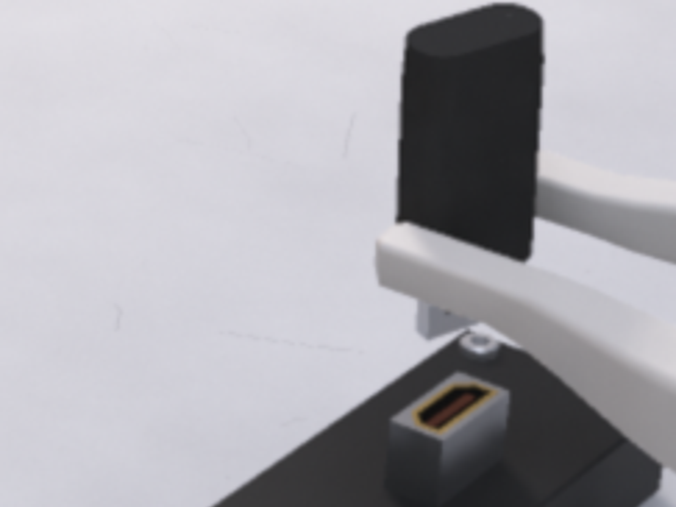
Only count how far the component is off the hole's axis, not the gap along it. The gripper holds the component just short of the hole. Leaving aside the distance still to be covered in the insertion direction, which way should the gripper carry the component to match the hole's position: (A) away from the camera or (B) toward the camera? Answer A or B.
A

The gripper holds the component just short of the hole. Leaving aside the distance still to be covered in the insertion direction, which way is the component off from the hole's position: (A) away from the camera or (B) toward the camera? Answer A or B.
B

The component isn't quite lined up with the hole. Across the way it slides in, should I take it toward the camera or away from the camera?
away

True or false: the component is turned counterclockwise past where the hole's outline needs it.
False

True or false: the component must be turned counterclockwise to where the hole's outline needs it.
True

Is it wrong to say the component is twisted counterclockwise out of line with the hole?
Yes

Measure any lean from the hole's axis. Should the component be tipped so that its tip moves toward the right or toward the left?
Its tip should move toward the left.

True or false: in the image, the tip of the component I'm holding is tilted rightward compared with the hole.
True

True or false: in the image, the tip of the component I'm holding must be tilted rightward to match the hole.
False

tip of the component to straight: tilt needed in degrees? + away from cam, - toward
-5°

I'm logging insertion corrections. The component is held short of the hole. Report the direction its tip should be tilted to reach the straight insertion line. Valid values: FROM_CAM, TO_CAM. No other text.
TO_CAM
